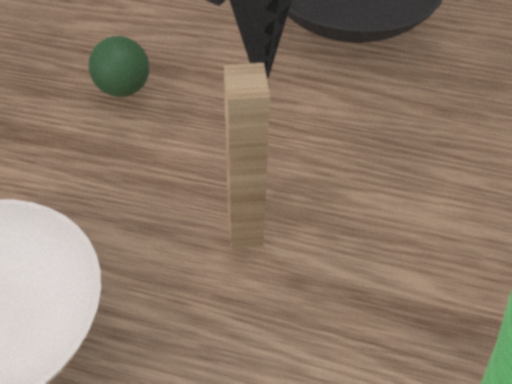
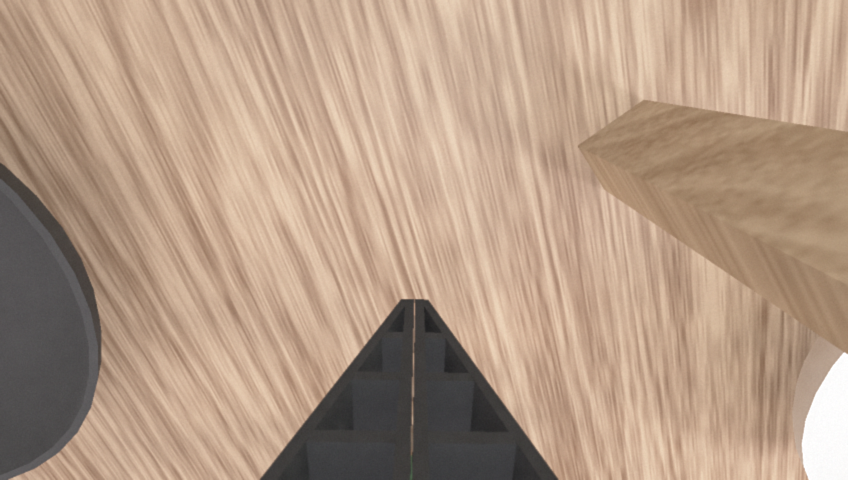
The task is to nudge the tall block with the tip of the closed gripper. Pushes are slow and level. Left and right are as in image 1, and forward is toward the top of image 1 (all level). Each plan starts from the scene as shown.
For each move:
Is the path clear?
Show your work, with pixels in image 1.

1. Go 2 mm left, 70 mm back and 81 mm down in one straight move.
Path of the gripper's tip: [262, 78] to [256, 234]
Height above the table: 60 mm to -21 mm
After 36 mm, the body of the gripper hits the tall block at [224, 71].
Answer: No.

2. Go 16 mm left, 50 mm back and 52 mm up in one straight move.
Path of the gripper's tip: [262, 78] to [236, 61]
Height above the table: 60 mm to 112 mm
Nothing is in the way.
Answer: Yes.

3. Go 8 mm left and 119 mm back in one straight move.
Path of the gripper's tip: [262, 78] to [248, 217]
Height above the table: 60 mm to 60 mm
After 46 mm, a finger hits the tall block at [257, 63].
Answer: No.

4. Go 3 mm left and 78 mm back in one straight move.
Path of the gripper's tip: [262, 78] to [258, 163]
Height above the table: 60 mm to 60 mm
After 46 mm, a finger hits the tall block at [260, 63].
Answer: No.
